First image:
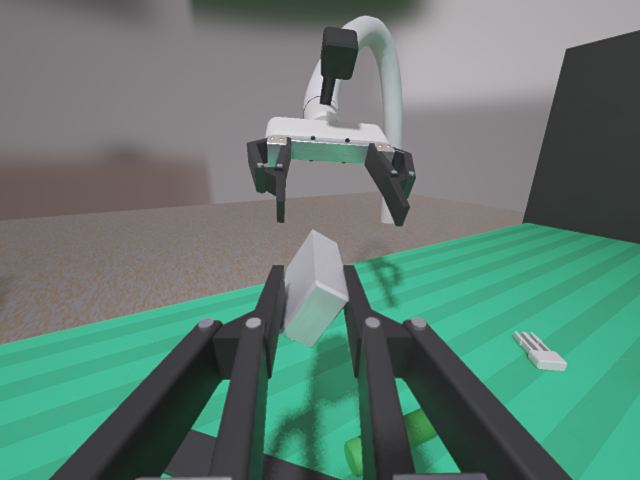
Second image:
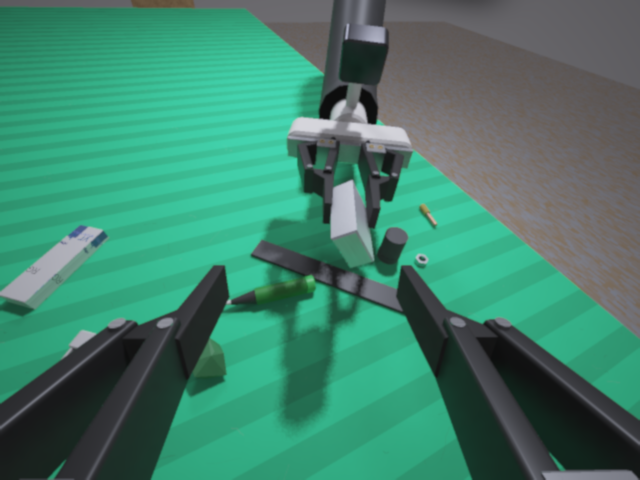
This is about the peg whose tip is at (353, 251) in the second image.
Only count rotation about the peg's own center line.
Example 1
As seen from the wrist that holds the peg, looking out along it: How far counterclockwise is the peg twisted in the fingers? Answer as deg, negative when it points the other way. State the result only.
-32
